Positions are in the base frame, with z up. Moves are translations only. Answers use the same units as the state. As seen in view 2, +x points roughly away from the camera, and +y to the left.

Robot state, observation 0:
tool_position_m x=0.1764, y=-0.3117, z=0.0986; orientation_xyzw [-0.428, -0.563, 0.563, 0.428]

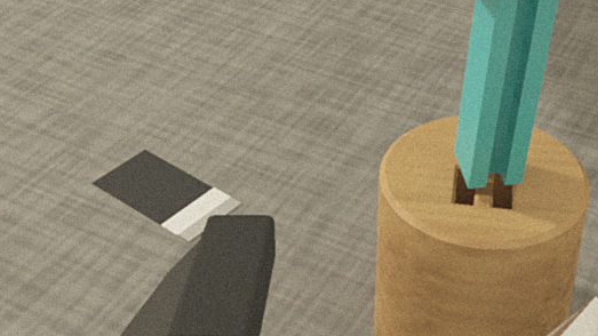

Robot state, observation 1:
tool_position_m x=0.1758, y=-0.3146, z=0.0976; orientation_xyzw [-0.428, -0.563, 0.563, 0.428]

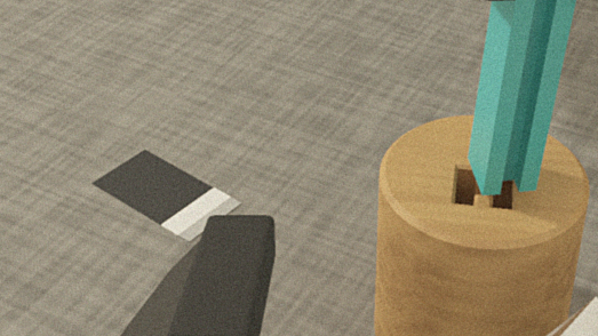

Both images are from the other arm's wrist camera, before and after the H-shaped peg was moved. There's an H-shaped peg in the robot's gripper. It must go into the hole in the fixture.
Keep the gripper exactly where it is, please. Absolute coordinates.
x=0.1758, y=-0.3146, z=0.0976

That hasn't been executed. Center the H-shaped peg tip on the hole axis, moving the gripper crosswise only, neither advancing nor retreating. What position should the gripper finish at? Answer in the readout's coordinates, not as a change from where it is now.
x=0.1734, y=-0.3114, z=0.0976

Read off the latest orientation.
[-0.428, -0.563, 0.563, 0.428]

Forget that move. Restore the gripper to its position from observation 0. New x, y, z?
x=0.1764, y=-0.3117, z=0.0986
